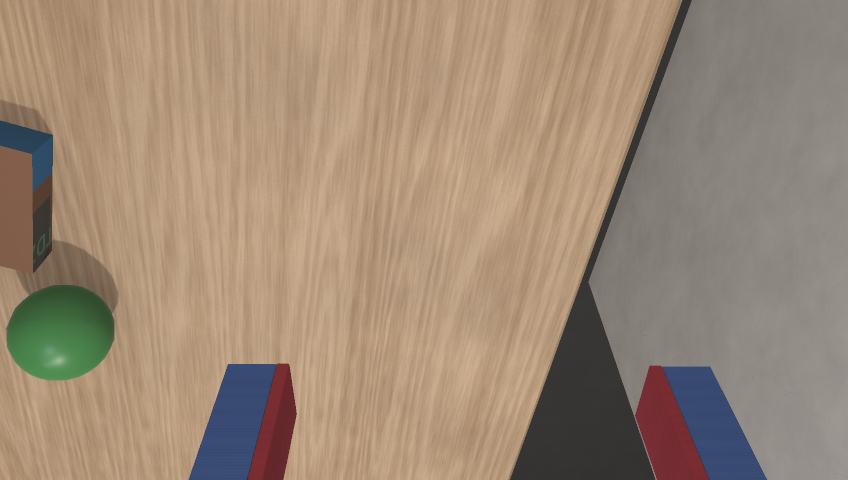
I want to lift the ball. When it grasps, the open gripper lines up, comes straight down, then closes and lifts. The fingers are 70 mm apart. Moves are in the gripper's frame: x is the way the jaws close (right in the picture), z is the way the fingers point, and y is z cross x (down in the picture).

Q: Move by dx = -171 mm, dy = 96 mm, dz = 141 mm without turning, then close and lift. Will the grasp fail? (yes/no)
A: no
